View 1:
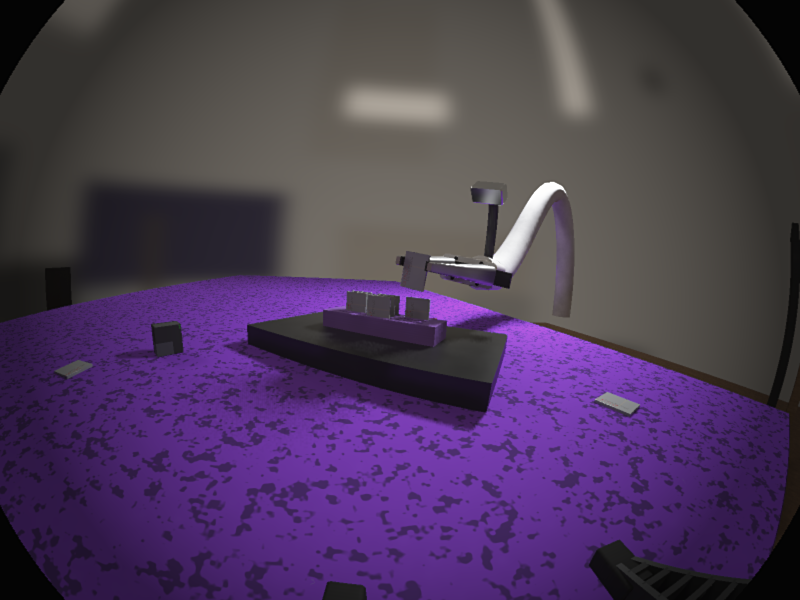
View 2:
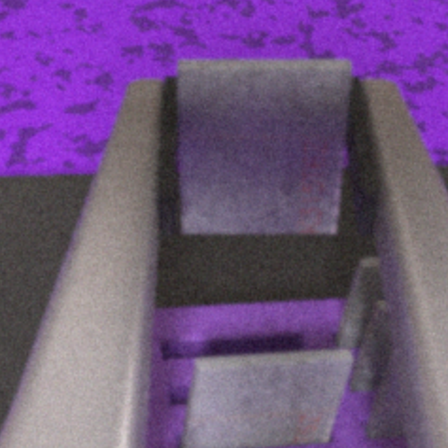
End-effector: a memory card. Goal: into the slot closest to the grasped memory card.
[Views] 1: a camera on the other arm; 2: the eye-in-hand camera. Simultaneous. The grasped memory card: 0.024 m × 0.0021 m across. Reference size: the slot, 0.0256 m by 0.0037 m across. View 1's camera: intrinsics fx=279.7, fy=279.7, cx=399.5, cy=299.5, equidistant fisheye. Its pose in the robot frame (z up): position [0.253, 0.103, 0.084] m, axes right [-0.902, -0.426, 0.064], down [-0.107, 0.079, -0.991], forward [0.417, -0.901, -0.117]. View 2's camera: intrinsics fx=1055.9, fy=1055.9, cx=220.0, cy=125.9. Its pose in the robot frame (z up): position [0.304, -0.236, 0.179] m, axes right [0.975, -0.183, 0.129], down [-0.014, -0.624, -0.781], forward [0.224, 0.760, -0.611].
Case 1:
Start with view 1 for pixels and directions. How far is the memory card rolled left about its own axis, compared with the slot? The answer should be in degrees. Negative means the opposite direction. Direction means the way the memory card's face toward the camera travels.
11
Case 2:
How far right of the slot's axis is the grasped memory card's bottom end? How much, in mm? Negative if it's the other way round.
0
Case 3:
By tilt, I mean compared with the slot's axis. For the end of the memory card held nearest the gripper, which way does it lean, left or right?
right
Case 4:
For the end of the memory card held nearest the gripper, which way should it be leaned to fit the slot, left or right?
left
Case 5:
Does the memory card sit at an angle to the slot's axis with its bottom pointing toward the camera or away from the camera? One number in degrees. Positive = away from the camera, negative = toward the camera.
3
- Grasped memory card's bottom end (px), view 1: (411, 289)
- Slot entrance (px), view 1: (408, 321)
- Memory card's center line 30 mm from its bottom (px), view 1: (417, 255)
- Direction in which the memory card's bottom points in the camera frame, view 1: [-0.18, 0.97, 0.17]
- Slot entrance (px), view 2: (233, 344)
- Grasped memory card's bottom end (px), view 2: (259, 229)
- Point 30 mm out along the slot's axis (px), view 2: (259, 219)
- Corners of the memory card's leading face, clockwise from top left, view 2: (182, 224), (334, 224), (336, 233), (182, 233)
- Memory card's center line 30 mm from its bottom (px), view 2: (263, 75)
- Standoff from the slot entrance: 28 mm
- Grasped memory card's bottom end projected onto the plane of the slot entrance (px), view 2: (234, 347)
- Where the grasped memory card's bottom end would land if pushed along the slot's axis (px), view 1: (409, 321)
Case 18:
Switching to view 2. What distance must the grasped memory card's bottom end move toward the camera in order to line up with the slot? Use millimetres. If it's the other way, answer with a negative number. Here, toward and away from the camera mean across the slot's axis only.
-1
